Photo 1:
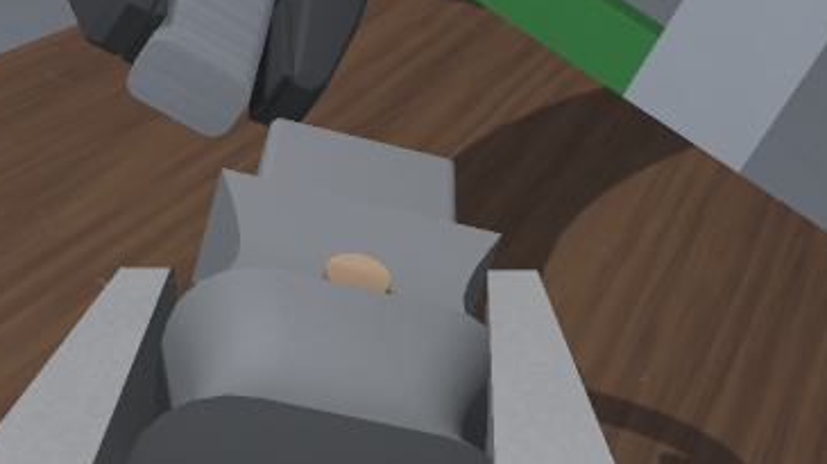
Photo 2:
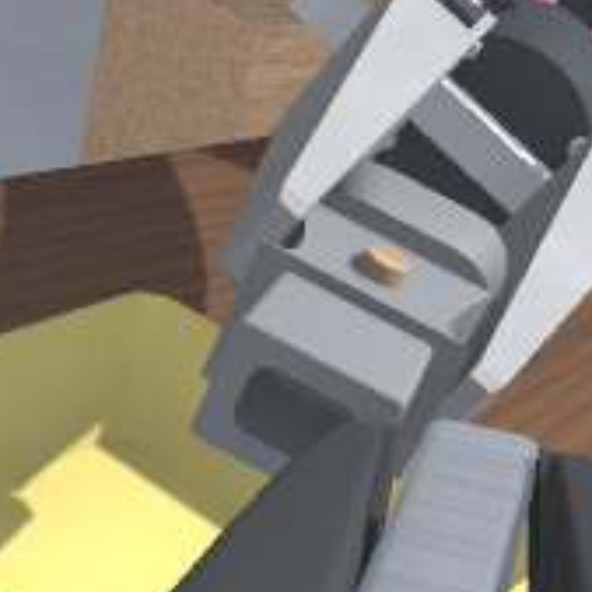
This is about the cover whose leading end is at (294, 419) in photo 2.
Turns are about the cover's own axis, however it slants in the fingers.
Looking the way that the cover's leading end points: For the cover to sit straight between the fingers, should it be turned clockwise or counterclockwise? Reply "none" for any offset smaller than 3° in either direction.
counterclockwise
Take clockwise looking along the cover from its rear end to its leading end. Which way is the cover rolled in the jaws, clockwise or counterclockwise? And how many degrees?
clockwise, 15.8°
